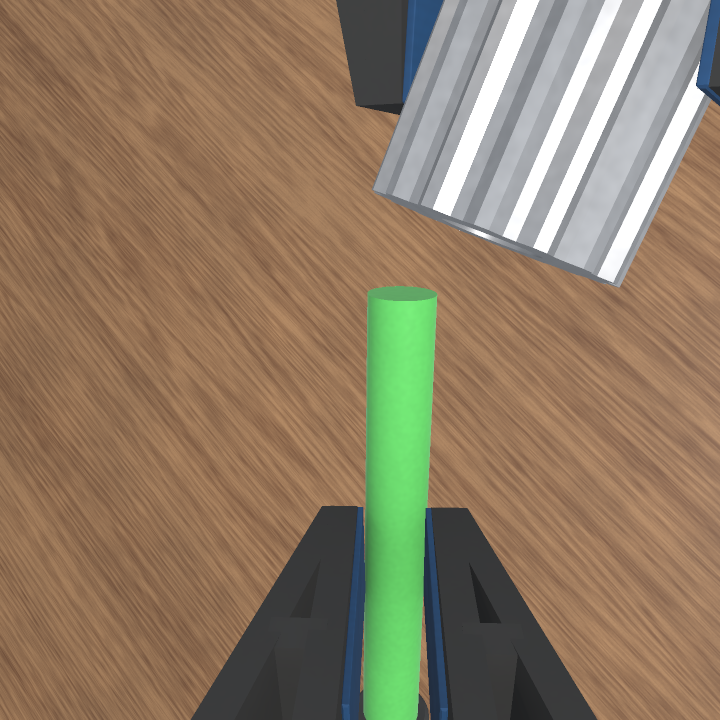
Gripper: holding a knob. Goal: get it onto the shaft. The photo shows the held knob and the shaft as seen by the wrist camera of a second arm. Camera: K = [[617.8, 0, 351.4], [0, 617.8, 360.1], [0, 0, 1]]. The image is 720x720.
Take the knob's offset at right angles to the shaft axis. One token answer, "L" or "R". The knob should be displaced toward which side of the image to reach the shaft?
L
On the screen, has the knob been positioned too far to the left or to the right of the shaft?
It has been positioned too far to the right.
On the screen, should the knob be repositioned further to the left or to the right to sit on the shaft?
It should be repositioned further to the left.
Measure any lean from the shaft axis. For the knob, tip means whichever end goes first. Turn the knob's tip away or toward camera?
away
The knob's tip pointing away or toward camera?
toward
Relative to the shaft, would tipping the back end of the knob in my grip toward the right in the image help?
No
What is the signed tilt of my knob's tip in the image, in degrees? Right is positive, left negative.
-20°
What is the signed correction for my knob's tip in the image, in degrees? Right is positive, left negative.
20°
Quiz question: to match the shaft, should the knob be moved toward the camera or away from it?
Away from it
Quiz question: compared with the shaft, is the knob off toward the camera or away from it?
Toward it
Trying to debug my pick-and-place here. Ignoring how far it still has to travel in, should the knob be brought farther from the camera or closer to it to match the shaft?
Farther
